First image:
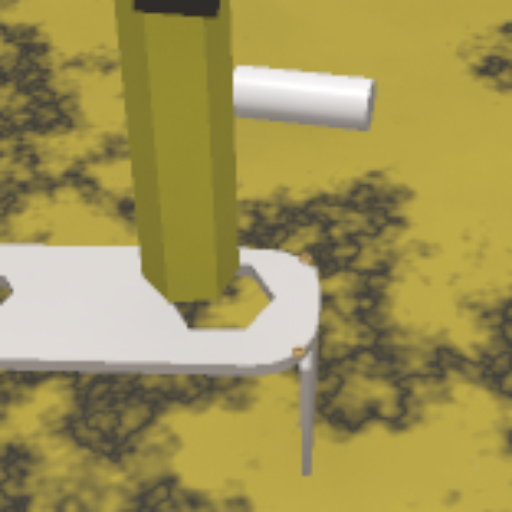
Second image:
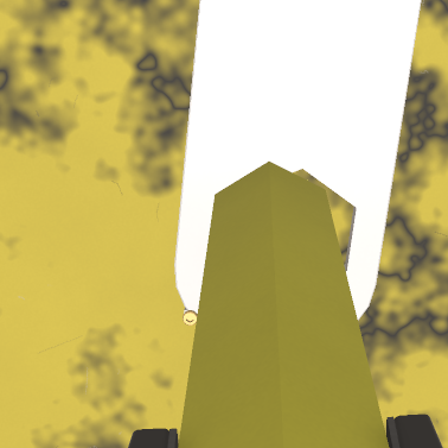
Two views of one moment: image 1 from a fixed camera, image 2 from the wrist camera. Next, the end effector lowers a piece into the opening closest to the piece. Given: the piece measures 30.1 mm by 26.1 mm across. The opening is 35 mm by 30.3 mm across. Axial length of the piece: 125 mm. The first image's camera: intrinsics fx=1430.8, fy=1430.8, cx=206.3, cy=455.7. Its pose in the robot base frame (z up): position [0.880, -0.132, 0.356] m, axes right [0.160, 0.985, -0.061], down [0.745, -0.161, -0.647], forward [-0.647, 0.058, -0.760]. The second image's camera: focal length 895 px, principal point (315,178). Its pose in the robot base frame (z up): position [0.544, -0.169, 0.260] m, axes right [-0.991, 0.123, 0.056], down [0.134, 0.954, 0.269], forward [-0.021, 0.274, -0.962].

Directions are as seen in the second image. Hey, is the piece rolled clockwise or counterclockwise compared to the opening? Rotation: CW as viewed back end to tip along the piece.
Counterclockwise
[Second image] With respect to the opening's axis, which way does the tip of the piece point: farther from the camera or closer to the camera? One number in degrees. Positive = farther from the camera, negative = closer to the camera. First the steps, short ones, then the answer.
Tip at (271,222)
50 mm back along its center line: (276,312)
If it were straight, that would be at (273,307)
The difference has a component of 4.8 px farther from the camera
At about 5.01 px/mm, that's 4.8 / 5.01 = 1.0 mm
Its back end leans asin(1.0 / 50) = 1° that way, so its tip points closer to the camera
Answer: -1
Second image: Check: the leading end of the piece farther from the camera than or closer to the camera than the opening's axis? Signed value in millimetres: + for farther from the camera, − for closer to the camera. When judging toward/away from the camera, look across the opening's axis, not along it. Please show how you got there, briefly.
The second image: tip at (271,222), opening at (293,233)
The first image: tip at (190,272), opening at (220,296)
Let g be the gap along the axis, d the offset away from the second image's camera, and s the offset to the right in the second image
s ≈ -5.3 mm
In the second image it looks -3.2 mm out along the axis: 0.33 g + 0.94 d + 0.03 s = -3.2
In the first image it looks 8.1 mm out along the axis: 0.73 g + 0.03 d + 0.68 s = 8.1
Solving: g = 16.4 mm, d = -9.0 mm
Answer: -9.0
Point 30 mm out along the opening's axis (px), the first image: (215,224)
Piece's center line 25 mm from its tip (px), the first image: (186,208)
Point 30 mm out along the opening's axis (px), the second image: (298,277)
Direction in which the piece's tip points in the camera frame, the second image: [-0.06, -0.29, 0.96]
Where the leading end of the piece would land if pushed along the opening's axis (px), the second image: (271,201)
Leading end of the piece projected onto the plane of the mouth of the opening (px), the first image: (194,311)
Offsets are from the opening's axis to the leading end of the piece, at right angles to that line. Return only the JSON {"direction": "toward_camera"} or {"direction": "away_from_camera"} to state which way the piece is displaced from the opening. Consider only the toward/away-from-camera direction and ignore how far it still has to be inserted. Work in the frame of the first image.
{"direction": "toward_camera"}
